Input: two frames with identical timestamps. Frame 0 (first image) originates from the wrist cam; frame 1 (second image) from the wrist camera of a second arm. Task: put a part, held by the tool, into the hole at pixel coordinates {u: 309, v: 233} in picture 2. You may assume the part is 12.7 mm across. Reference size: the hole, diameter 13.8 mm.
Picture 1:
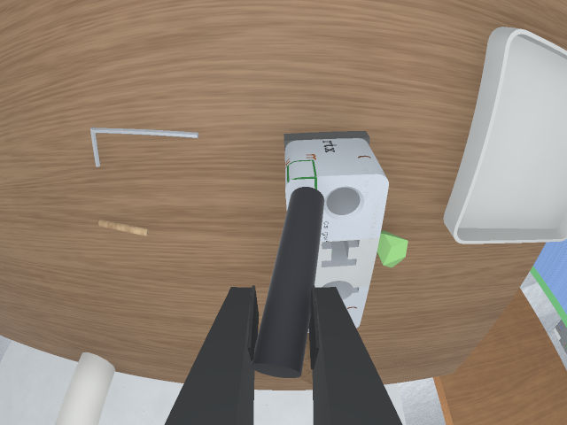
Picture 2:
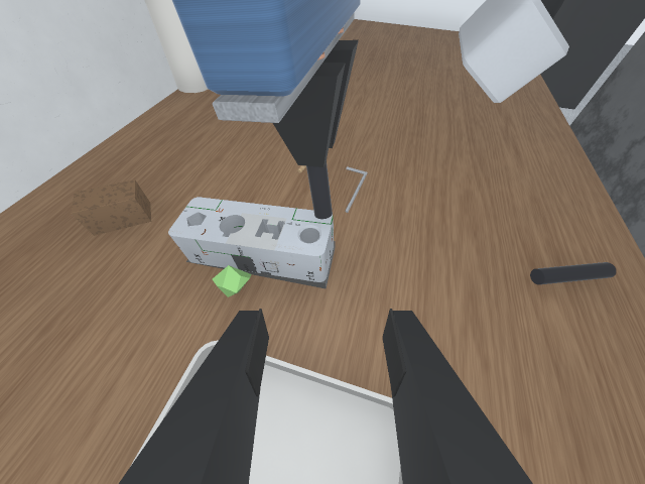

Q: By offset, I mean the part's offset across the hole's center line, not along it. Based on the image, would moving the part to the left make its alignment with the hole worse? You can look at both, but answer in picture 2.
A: No
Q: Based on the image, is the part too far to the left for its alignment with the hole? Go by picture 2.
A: No
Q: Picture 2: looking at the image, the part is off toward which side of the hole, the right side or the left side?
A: the right side
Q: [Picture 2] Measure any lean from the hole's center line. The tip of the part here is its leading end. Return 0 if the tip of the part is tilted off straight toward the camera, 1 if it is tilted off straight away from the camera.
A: 0
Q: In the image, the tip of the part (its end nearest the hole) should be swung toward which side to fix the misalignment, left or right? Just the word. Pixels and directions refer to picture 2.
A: left
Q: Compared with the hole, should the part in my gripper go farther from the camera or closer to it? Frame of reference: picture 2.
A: It should go closer to the camera.
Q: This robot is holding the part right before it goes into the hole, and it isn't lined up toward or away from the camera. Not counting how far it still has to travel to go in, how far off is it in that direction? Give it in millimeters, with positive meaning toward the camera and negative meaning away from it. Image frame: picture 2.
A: -12 mm
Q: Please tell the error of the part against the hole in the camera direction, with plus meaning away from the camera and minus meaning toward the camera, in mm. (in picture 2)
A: +12 mm
